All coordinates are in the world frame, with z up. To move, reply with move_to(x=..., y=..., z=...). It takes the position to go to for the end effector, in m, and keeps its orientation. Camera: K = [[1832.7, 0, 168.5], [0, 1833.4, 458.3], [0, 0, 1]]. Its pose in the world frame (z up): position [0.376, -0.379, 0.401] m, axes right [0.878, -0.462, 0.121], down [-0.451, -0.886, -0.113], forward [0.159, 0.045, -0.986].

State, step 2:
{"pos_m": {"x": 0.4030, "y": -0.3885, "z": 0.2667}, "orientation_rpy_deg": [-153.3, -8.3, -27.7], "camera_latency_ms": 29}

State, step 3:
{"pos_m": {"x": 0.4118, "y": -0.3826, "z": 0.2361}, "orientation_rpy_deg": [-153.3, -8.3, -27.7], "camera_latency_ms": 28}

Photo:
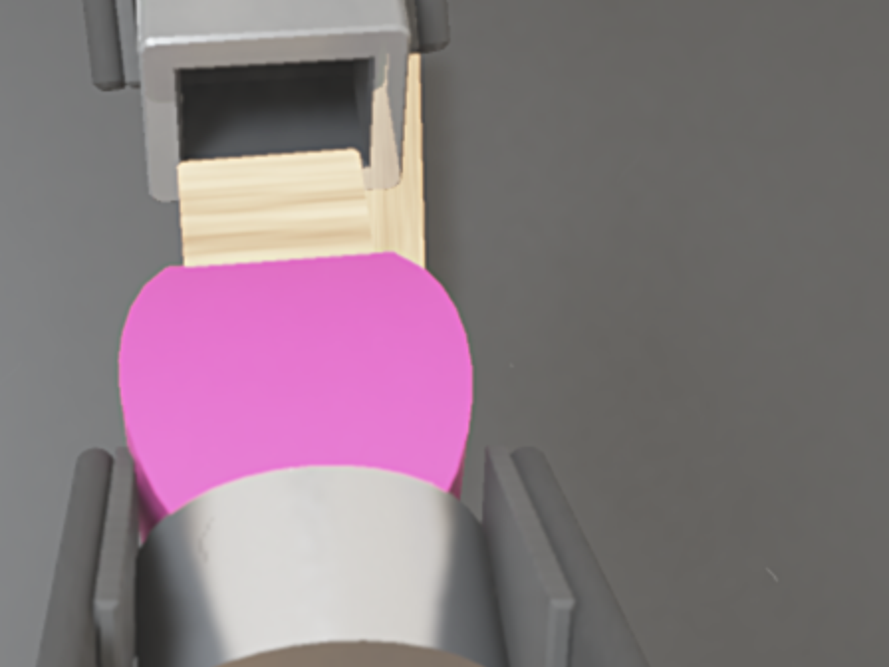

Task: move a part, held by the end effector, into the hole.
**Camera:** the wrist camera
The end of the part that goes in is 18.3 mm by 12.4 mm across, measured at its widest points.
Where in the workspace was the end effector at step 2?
{"x": 0.4030, "y": -0.3885, "z": 0.2667}
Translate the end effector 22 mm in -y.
move_to(x=0.4118, y=-0.4046, z=0.2361)
